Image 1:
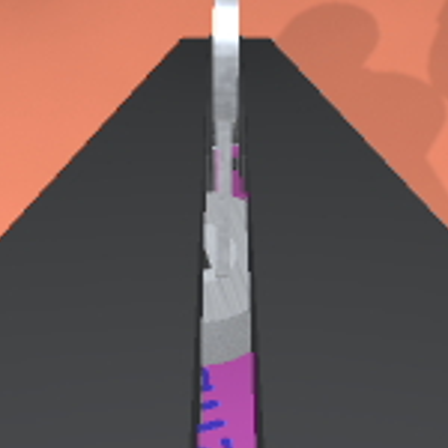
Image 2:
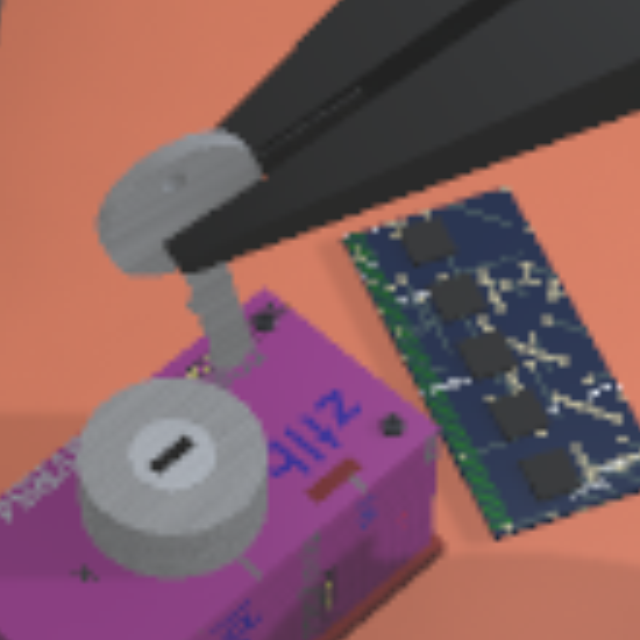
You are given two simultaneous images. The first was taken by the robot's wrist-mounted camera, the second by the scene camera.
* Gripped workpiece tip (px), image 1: [222, 273]
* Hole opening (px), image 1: [198, 252]
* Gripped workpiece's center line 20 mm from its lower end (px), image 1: [223, 174]
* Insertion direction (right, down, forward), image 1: [0.03, 0.75, 0.67]
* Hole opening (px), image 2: [172, 454]
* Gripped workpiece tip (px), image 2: [232, 362]
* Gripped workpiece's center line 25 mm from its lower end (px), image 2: [204, 278]
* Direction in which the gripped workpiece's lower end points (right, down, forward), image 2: [0.18, 0.51, 0.84]
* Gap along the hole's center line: 11 mm
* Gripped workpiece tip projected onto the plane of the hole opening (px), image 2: [232, 402]
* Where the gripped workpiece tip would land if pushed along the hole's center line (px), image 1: [222, 313]
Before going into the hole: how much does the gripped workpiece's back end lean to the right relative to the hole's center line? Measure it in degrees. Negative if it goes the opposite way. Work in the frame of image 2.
-10
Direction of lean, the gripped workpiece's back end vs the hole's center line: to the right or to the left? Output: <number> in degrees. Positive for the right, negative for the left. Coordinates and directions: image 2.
-10
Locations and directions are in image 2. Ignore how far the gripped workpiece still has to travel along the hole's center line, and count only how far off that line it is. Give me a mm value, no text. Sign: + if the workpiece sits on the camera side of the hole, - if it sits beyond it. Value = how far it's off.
-10
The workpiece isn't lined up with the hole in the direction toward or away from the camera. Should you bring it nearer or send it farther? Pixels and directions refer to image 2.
Nearer
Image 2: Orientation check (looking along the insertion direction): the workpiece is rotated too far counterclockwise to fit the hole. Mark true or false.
False
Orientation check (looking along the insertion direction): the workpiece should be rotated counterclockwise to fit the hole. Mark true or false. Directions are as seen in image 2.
True
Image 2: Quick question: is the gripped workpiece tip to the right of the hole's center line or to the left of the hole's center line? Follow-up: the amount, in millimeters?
Right, 10 mm
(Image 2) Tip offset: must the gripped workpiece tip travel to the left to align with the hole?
Yes
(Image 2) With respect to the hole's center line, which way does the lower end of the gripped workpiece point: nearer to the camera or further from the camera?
Further
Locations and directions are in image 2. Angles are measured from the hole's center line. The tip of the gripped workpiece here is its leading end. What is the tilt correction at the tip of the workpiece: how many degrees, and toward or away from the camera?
4° toward the camera
